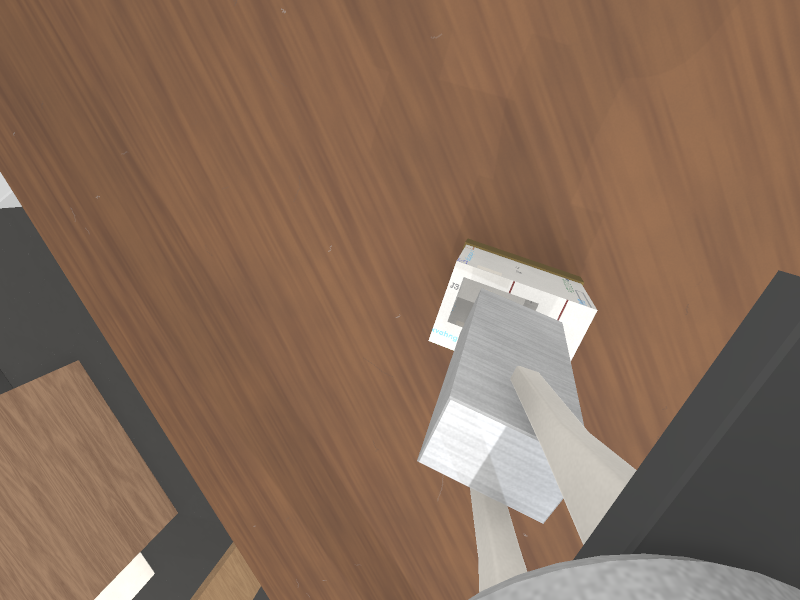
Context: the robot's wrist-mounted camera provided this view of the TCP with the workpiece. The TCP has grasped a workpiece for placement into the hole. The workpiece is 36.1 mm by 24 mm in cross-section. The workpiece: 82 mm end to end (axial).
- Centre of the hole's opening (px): [491, 313]
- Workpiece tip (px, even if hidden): [509, 327]
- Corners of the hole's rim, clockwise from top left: [463, 276], [538, 303], [518, 348], [447, 321]
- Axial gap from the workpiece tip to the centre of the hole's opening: 18 mm
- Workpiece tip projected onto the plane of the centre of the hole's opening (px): [509, 313]

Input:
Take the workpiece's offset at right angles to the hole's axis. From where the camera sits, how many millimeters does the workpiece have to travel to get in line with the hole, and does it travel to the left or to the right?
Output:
8 mm, to the left

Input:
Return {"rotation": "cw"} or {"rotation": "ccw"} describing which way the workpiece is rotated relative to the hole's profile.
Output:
{"rotation": "cw"}

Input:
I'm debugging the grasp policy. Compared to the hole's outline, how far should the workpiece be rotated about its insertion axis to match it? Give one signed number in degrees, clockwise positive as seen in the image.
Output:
-4°

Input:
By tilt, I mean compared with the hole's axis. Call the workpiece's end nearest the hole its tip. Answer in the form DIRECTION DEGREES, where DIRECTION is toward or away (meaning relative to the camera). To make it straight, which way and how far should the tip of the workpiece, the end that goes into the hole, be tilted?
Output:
away 3

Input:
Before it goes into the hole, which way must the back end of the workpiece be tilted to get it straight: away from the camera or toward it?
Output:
The back end must be tilted 3° toward the camera.
